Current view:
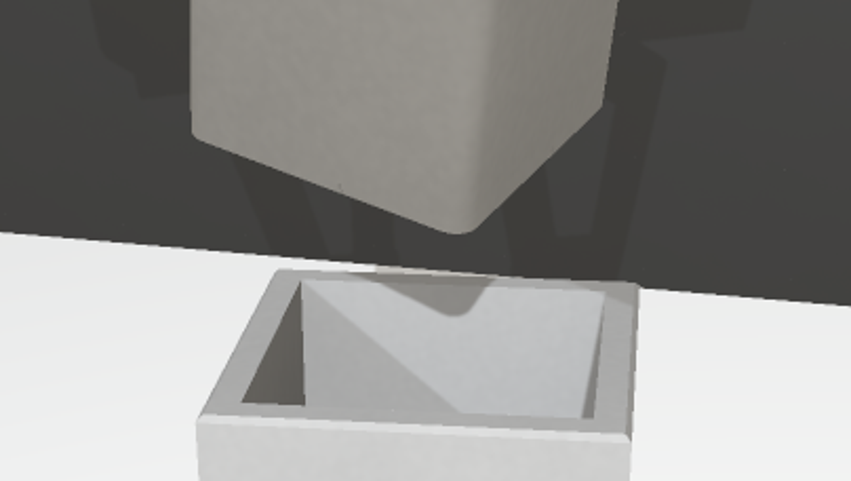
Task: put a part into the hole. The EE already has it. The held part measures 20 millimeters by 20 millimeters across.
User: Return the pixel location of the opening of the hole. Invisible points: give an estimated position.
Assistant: (435, 343)

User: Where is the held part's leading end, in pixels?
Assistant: (401, 116)

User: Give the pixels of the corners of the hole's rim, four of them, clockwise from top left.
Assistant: (301, 279), (605, 291), (593, 419), (240, 402)

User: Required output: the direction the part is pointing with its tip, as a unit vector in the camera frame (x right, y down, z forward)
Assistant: [-0.07, 0.74, 0.67]

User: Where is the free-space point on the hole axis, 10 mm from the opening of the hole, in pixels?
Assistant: (435, 197)

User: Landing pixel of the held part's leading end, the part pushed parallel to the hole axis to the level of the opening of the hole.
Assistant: (403, 328)

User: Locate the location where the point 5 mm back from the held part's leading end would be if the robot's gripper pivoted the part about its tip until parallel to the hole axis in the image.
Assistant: (400, 37)

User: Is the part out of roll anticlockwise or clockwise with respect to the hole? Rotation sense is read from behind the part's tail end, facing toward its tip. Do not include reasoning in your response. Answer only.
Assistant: clockwise

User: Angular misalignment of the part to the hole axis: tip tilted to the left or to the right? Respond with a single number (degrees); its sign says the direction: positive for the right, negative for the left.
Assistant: -4.3

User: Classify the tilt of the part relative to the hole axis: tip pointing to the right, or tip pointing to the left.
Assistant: left

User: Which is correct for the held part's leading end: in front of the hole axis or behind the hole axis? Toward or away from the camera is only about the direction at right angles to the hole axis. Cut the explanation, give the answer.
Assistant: behind

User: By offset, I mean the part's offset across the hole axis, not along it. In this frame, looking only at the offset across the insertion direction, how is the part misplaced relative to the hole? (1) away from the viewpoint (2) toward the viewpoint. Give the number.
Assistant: 1

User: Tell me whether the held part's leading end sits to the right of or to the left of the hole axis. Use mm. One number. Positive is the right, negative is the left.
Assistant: -2.1

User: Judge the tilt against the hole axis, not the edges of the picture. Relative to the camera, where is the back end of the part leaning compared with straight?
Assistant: Toward the camera

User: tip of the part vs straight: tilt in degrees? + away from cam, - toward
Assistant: +14.4°

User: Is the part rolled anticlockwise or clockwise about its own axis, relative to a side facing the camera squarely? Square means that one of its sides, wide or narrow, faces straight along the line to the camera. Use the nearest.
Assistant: clockwise
